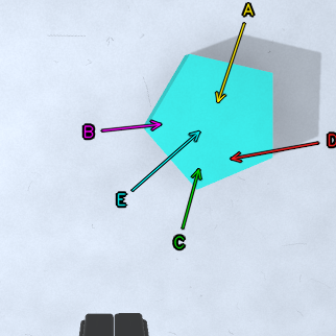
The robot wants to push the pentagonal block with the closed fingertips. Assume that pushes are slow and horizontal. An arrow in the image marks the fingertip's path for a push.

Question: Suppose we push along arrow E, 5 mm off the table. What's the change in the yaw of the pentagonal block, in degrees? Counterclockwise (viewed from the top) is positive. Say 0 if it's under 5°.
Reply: 0
